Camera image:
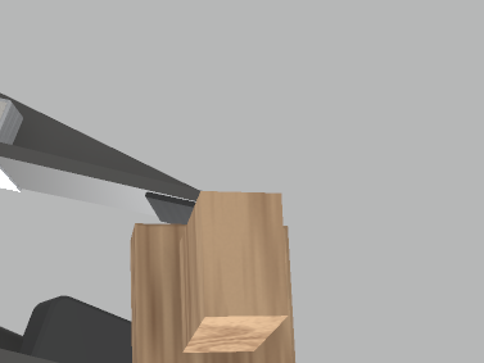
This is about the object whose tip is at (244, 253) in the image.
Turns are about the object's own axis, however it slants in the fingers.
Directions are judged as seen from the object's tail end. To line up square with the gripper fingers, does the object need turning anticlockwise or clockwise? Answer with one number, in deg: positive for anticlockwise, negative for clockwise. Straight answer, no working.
19

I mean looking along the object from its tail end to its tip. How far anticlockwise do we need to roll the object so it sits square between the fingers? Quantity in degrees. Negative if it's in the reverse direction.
19

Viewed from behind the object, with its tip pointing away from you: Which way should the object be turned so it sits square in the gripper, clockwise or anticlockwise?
Anticlockwise
